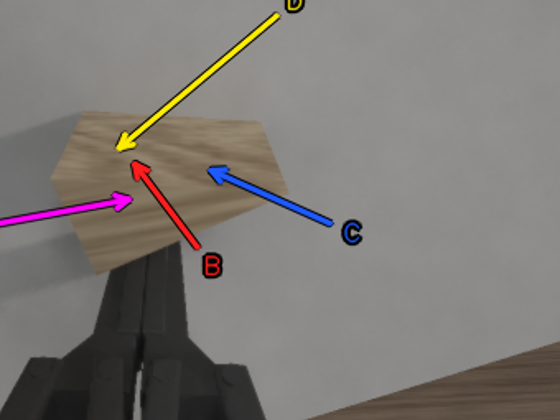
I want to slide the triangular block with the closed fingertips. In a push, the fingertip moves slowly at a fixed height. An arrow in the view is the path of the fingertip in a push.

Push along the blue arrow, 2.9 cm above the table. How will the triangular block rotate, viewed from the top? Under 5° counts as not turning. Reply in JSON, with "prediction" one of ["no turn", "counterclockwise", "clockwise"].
{"prediction": "counterclockwise"}
